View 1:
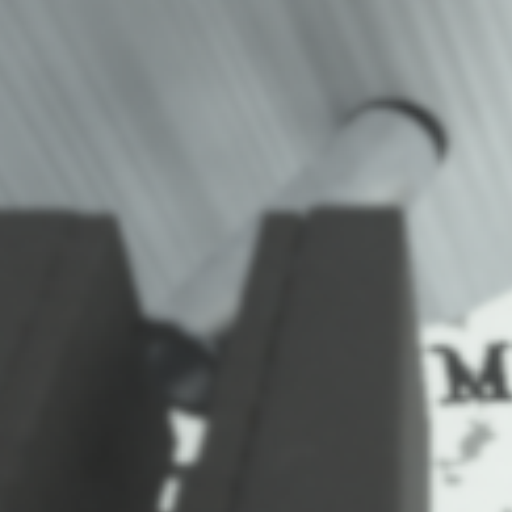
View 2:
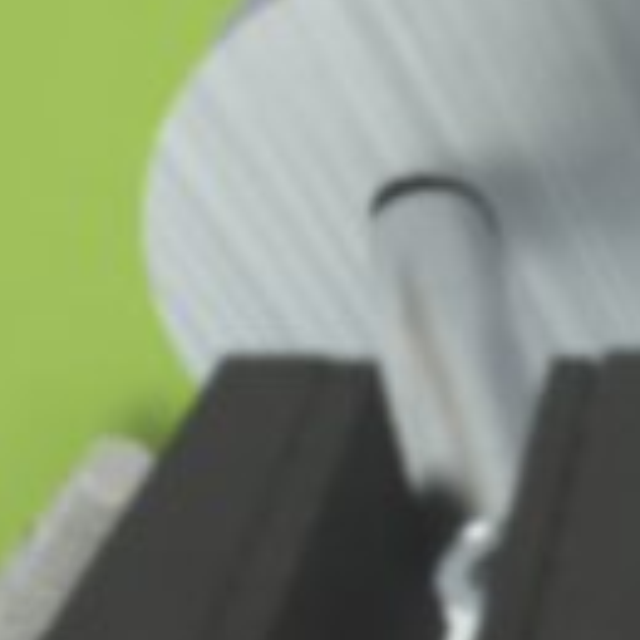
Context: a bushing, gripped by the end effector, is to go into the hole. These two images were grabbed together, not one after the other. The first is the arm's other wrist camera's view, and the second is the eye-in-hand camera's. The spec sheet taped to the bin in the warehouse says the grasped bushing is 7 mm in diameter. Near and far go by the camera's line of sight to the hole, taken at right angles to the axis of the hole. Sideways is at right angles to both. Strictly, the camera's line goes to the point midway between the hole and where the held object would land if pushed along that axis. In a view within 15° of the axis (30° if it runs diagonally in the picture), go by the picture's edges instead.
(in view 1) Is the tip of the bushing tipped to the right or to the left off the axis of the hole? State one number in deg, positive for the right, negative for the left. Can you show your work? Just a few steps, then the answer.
Tip at (392,154)
20 mm back along its center line: (222,330)
If it were straight, that would be at (349,363)
The difference has a component of 132.7 px to the left
At about 18.03 px/mm, that's 132.7 / 18.03 = 7.4 mm
Its rear end leans asin(7.4 / 20) = 22° that way, so its tip points to the right
Final answer: 22
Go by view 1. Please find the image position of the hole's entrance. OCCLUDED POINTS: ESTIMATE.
(395,141)
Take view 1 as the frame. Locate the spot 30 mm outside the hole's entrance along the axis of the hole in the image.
(326,481)
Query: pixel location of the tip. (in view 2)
(428,239)
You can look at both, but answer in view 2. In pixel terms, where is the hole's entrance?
(433,223)
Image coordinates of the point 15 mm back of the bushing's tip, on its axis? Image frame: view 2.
(476,431)
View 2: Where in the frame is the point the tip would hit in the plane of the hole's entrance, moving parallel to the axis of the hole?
(434,223)
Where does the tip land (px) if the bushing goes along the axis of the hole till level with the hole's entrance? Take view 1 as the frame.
(394,141)
